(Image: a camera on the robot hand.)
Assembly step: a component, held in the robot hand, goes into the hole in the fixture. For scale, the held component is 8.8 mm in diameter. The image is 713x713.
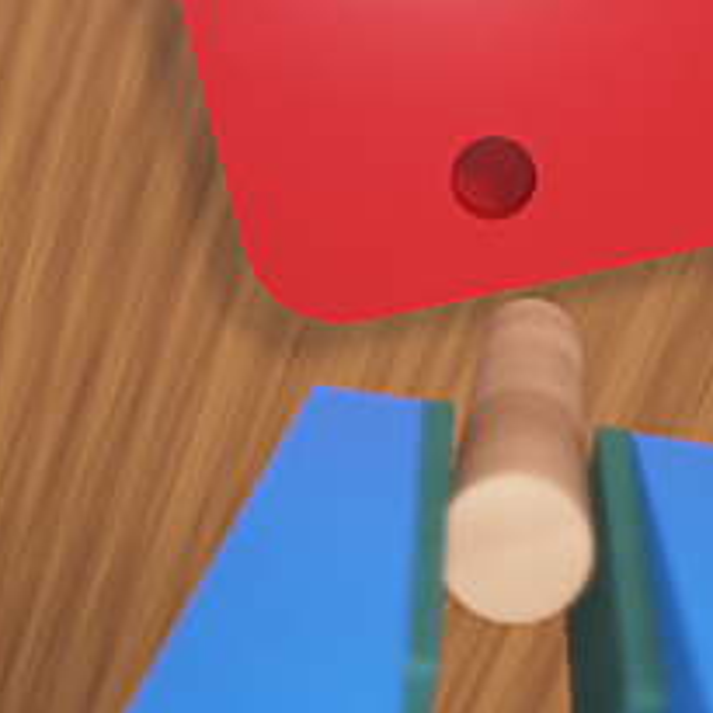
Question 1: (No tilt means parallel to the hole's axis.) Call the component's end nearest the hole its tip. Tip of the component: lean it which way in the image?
Left
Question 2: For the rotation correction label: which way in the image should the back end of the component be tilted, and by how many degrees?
Right, 5°
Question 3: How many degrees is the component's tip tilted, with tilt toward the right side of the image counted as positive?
5°
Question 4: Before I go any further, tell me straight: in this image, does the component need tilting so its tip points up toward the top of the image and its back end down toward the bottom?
Yes
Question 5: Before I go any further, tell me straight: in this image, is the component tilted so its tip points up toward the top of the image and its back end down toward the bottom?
No
